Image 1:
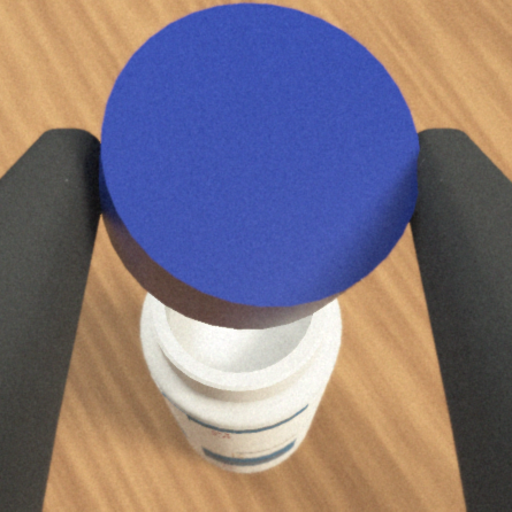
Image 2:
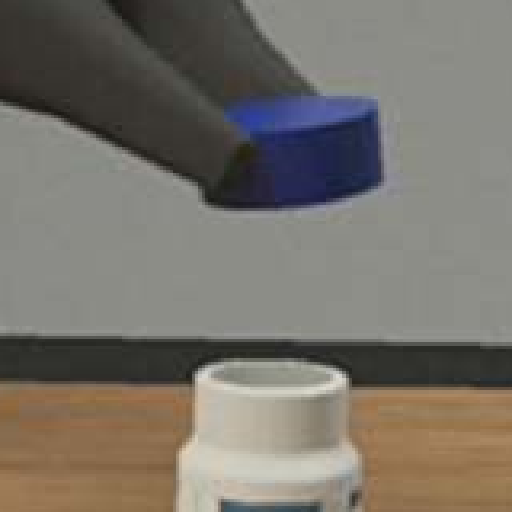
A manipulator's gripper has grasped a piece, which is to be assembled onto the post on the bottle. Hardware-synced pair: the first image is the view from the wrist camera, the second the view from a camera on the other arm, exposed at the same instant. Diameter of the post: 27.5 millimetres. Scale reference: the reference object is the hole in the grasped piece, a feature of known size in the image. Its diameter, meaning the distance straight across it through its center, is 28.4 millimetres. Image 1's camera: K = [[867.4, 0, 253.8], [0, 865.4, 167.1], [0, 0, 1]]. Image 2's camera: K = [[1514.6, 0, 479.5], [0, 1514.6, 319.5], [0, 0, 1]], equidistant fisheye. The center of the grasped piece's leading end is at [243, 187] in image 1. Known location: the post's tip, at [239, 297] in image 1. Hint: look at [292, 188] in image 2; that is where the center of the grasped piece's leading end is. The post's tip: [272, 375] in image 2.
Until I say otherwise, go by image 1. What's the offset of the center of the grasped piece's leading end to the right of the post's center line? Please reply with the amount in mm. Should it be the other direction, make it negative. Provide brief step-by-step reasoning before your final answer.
Bottom at [243, 187], post at [239, 297]
Gap along the axis ≈ 34.3 mm
Pushed straight on, it lands at [245, 276]
Its miss has a component of 7.2 px to the right
Scale that way ≈ 6.64 px/mm
Offset = 7.2 / 6.64 = 1.1 mm
Answer: 1.1
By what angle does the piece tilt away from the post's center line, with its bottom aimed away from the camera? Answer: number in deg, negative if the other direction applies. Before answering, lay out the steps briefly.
Bottom at [243, 187]
10 mm back along its center line: [259, 157]
If it were straight, that would be at [241, 150]
The difference has a component of 7.0 px nearer to the camera
At about 8.62 px/mm, that's 7.0 / 8.62 = 0.8 mm
Its top leans asin(0.8 / 10) = 5° that way, so its bottom points further from the camera
Answer: 5
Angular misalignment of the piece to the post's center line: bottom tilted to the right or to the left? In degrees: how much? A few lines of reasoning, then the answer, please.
Bottom at [243, 187]
10 mm back along its center line: [259, 157]
If it were straight, that would be at [241, 150]
The difference has a component of 17.1 px to the right
At about 9.55 px/mm, that's 17.1 / 9.55 = 1.8 mm
Its top leans asin(1.8 / 10) = 10° that way, so its bottom points to the left
Answer: 10° left
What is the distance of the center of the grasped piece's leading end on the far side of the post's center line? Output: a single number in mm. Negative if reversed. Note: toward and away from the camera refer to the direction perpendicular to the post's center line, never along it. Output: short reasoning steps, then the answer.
Image 1: bottom at [243, 187], post at [239, 297]
Image 2: bottom at [292, 188], post at [272, 375]
Let g be the gap along the axis, d the offset away from image 1's camera, and s the offset to the right in image 1
s ≈ 1.1 mm
In image 1 it looks 12.5 mm out along the axis: 0.27 g + 0.96 d - 0.01 s = 12.5
In image 2 it looks 33.1 mm out along the axis: 0.98 g - 0.09 d - 0.19 s = 33.1
Solving: g = 34.3 mm, d = 3.4 mm
Answer: 3.4
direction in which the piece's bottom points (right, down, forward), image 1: [-0.18, 0.34, 0.92]
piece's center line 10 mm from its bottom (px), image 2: [286, 132]
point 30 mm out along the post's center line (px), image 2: [277, 210]
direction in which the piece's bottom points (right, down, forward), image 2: [0.08, 0.95, 0.31]
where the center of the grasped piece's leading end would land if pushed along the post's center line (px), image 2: [285, 378]
